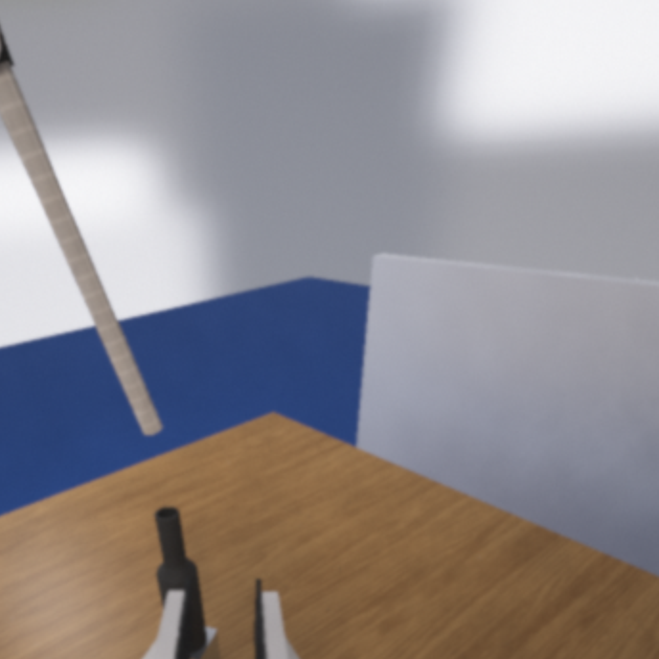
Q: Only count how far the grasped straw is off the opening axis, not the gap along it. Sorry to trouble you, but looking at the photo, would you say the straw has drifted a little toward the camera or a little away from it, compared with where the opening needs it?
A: toward
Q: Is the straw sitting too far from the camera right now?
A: No
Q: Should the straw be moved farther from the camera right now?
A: Yes
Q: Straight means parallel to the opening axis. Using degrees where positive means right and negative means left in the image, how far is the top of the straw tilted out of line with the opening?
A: -13°
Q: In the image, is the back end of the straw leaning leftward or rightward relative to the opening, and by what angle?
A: Leftward, 13°
